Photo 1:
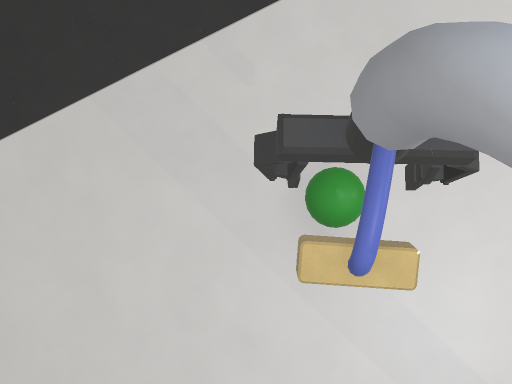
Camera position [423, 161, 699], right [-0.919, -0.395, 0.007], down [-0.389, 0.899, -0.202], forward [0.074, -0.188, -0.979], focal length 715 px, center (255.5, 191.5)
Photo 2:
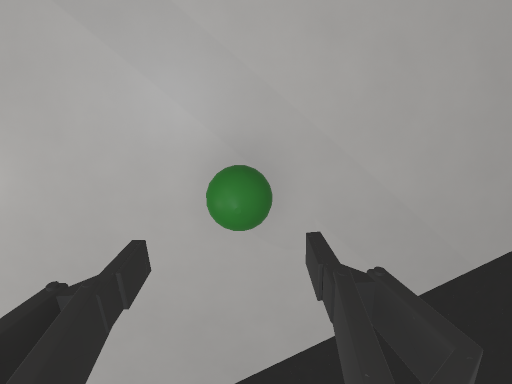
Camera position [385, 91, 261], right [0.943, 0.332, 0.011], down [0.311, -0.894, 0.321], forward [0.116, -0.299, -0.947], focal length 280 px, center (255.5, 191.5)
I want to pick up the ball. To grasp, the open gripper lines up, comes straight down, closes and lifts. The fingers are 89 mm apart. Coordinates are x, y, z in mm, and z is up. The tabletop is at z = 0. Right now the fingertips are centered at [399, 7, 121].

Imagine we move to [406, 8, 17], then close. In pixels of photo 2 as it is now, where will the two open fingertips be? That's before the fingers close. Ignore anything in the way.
[195, 196] and [292, 192]

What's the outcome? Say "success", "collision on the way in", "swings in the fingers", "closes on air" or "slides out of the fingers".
success

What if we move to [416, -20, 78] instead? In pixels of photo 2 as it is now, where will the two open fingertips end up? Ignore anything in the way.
[183, 260] and [302, 255]

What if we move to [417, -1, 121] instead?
[175, 274] and [328, 268]
